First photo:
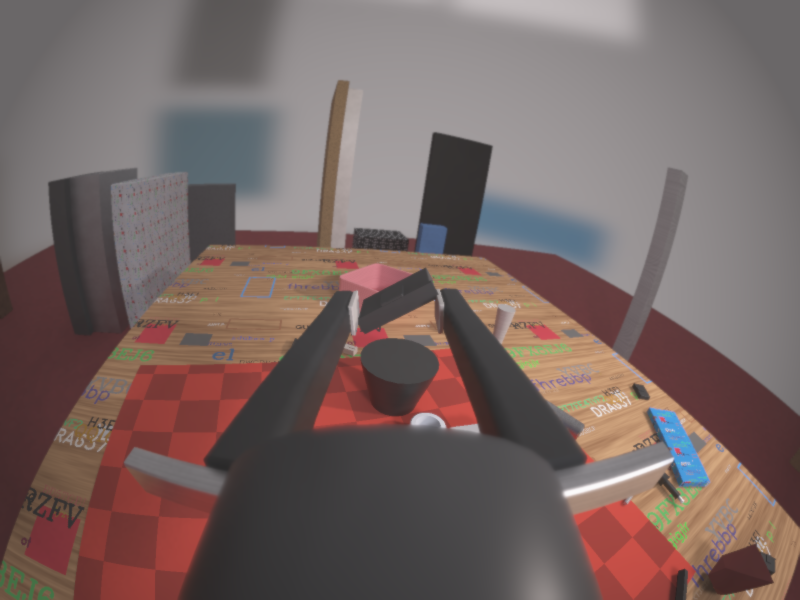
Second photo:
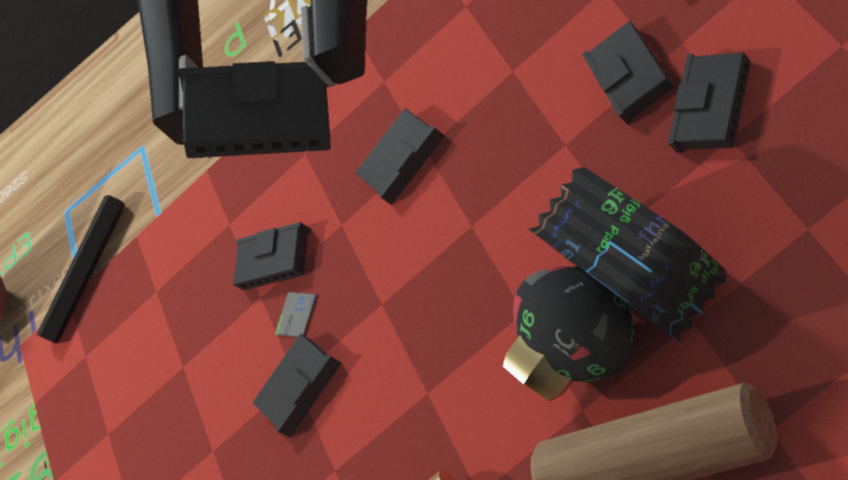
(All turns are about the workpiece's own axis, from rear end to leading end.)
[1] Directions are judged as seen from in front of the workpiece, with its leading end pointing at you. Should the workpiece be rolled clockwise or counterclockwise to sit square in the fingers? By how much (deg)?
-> 27.5° counterclockwise
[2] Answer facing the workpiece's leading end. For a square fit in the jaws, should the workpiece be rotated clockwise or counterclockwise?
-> counterclockwise
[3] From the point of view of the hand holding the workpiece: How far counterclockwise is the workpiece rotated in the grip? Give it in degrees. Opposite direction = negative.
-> 27.5
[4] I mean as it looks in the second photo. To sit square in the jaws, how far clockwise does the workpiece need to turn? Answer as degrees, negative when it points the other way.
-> -27.5
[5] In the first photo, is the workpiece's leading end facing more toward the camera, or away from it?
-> away
